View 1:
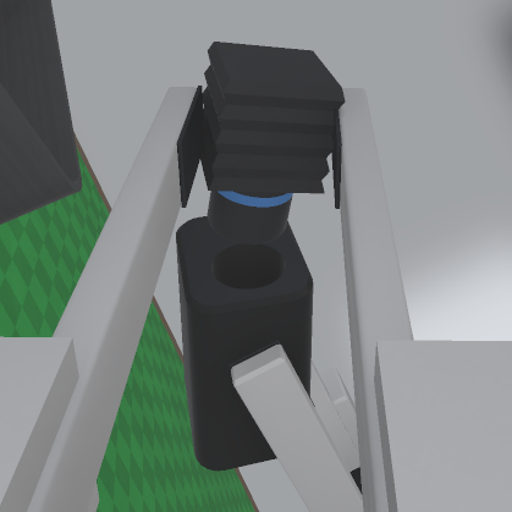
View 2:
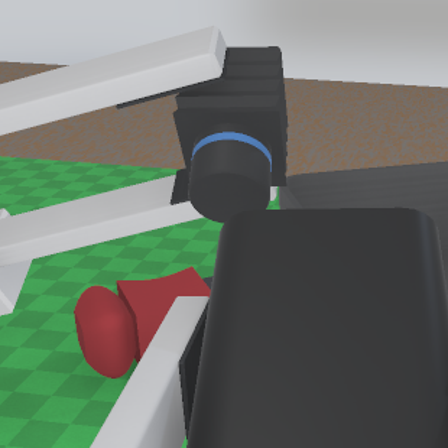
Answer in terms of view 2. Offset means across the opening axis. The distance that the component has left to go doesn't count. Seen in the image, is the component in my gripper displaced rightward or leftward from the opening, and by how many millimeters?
Leftward, 16.0 mm
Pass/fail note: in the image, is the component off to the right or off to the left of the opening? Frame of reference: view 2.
Off to the left
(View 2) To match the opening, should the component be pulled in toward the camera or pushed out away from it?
Pulled in
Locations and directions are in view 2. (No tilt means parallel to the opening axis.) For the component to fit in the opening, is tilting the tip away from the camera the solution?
No
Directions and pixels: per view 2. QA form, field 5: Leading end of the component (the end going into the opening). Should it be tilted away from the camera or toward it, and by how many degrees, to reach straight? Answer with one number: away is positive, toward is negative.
-9°
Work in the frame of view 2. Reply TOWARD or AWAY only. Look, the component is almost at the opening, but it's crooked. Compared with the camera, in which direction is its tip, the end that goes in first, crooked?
AWAY
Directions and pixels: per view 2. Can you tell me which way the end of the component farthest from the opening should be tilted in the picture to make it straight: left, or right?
Right
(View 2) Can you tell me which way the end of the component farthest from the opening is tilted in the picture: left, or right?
Left
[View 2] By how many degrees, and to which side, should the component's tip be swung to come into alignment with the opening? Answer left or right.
2 degrees, left
